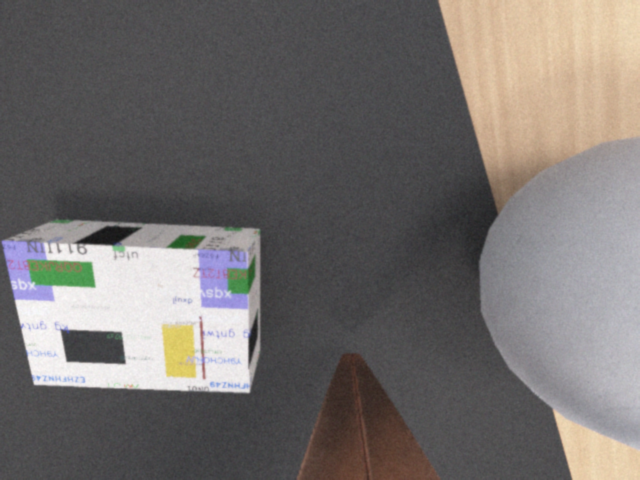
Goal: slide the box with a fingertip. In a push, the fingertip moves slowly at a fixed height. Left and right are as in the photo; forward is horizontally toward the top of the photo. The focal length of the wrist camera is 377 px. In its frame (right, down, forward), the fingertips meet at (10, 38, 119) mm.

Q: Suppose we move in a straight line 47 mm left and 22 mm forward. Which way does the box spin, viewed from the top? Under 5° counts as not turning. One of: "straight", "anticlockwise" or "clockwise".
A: anticlockwise

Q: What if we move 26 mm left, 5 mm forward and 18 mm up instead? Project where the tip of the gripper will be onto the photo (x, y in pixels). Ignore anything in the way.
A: (260, 385)

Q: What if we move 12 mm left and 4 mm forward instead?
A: (312, 347)

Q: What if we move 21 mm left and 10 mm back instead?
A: (283, 387)
